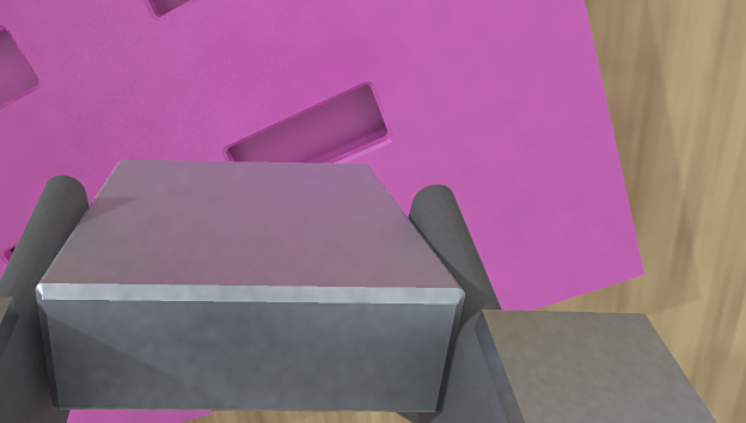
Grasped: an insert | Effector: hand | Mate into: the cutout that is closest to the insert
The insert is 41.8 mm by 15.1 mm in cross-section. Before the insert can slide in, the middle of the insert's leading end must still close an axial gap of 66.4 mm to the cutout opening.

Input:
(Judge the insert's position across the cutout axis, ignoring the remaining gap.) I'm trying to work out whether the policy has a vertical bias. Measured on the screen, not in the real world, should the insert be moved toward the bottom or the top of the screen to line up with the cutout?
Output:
Bottom
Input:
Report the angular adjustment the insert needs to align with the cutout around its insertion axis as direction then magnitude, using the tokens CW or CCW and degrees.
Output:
CCW 27
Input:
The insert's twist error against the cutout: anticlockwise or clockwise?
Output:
The twist error is clockwise.
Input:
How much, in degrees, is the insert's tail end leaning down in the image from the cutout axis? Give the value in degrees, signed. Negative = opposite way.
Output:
-3
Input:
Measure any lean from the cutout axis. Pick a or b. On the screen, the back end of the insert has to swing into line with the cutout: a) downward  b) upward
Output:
a
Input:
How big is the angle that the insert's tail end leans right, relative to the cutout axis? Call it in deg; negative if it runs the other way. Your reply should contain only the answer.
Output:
+6
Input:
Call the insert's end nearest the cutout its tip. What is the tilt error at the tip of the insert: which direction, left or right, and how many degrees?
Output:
Left, 6°
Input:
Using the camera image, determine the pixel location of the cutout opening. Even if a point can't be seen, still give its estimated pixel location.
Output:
x=306, y=145
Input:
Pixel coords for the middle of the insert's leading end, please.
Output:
x=243, y=203
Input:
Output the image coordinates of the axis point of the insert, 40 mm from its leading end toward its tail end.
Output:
x=248, y=318
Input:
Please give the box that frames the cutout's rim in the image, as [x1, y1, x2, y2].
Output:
[224, 83, 391, 200]
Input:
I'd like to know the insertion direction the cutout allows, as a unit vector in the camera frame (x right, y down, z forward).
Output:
[0.10, -0.48, 0.87]
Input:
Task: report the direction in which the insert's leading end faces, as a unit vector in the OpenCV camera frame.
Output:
[-0.02, -0.43, 0.90]
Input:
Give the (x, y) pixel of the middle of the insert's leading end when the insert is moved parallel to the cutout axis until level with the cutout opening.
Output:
x=267, y=111
